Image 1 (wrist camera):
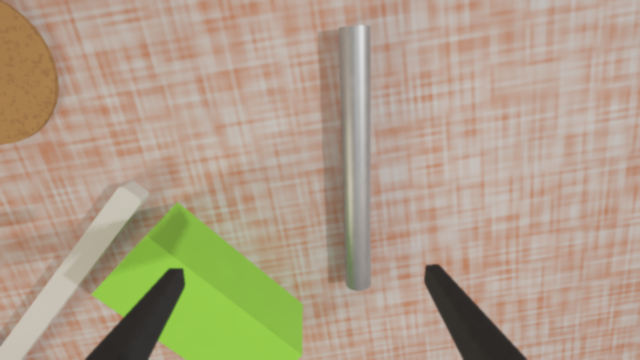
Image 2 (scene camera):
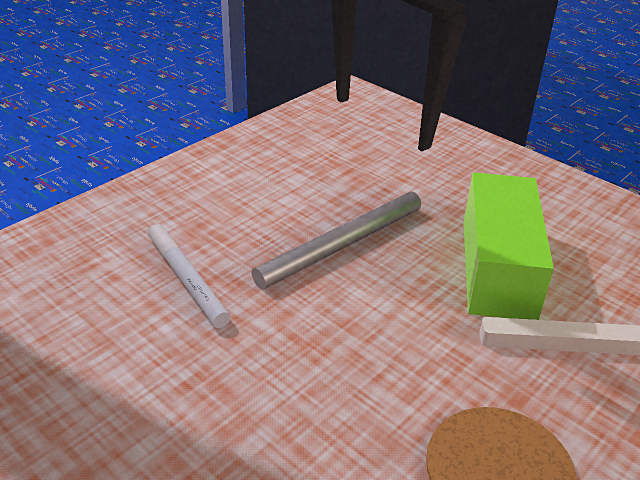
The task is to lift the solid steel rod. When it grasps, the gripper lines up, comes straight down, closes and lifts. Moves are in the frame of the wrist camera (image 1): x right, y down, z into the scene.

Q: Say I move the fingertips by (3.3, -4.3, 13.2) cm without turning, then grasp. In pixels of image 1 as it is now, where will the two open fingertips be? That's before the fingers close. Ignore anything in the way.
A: (294, 171) and (419, 171)

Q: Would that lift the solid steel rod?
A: Yes

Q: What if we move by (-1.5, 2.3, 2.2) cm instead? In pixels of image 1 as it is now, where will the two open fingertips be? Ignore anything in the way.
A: (168, 315) and (377, 311)

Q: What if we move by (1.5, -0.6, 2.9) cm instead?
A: (240, 247) and (439, 245)
